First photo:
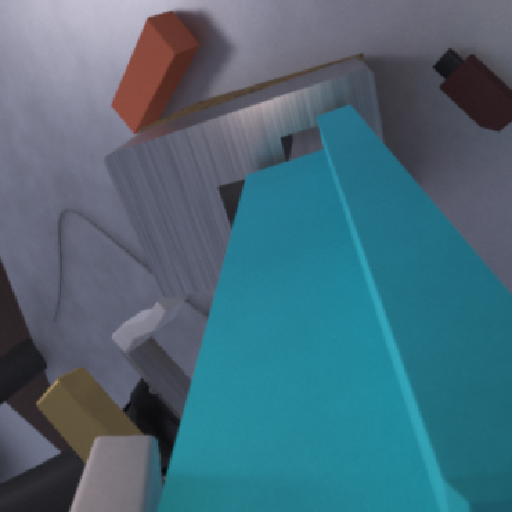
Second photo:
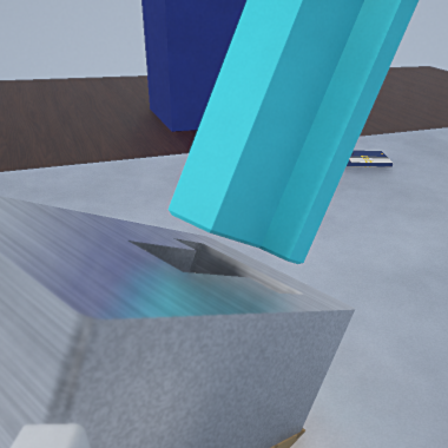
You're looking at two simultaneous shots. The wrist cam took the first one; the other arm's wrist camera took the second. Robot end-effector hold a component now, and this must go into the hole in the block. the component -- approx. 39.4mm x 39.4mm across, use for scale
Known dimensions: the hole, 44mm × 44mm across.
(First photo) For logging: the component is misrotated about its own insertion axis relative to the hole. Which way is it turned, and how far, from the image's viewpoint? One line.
counterclockwise 2 degrees

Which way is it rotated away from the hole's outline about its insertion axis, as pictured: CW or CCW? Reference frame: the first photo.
CCW

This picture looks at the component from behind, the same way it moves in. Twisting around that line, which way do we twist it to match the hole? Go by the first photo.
Clockwise.

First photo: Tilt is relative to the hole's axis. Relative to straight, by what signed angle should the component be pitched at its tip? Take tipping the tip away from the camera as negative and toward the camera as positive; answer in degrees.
+2°

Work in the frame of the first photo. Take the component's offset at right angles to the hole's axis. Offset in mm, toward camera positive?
11 mm

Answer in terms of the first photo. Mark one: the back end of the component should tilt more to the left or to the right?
left

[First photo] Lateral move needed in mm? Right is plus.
-9 mm

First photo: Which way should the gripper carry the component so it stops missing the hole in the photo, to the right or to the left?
It should carry it to the left.

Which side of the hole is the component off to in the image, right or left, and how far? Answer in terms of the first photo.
Right, 9 mm
